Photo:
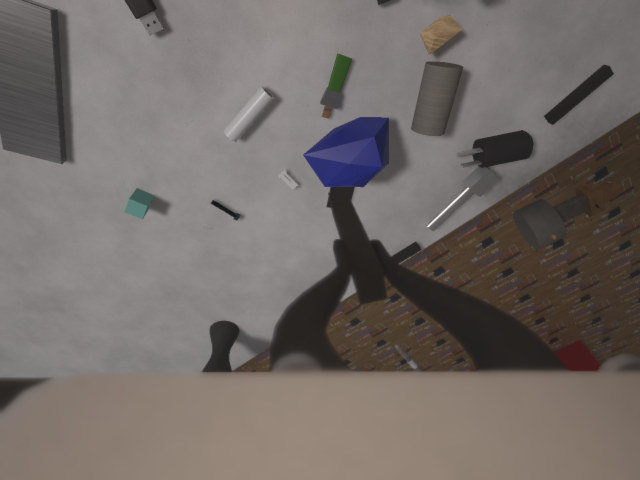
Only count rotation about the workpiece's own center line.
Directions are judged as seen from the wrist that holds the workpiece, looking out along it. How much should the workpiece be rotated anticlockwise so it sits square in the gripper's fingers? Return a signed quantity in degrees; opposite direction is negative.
-14

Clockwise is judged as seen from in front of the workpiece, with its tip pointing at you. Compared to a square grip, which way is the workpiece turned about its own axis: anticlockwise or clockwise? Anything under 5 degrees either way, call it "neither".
Clockwise

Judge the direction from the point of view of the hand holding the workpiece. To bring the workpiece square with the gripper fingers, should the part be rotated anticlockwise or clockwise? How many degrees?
14 degrees clockwise

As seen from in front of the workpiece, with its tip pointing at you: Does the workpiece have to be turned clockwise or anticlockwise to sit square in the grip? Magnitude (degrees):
14 degrees anticlockwise
